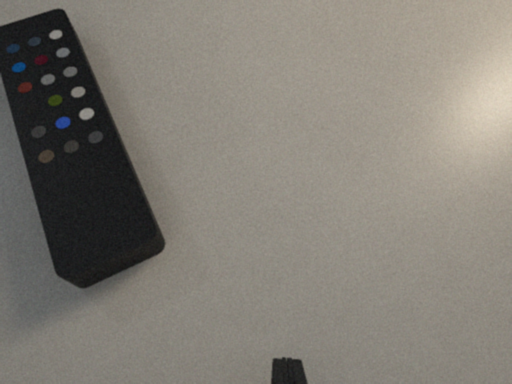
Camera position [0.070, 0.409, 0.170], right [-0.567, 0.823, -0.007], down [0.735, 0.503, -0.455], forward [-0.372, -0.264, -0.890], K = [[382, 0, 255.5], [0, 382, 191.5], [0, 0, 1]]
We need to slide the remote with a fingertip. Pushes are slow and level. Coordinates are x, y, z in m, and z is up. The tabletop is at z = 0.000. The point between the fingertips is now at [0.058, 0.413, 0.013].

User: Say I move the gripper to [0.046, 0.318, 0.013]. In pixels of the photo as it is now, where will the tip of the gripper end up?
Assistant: [122, 210]

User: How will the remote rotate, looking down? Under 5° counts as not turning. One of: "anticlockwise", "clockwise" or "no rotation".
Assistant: no rotation

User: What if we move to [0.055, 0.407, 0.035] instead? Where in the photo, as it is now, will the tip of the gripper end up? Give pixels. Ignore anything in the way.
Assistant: [281, 341]

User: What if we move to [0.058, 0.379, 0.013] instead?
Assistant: [214, 312]

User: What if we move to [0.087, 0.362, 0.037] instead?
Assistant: [112, 344]
